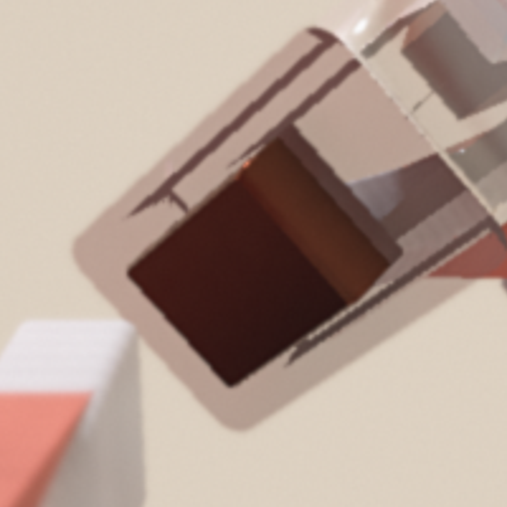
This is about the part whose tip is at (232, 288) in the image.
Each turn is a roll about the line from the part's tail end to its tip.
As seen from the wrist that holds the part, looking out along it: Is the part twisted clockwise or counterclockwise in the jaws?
counterclockwise

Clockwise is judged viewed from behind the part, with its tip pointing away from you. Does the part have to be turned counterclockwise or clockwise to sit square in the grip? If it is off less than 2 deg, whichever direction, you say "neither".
clockwise

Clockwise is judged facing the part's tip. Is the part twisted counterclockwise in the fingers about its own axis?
no

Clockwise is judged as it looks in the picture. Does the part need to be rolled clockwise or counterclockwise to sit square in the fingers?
counterclockwise
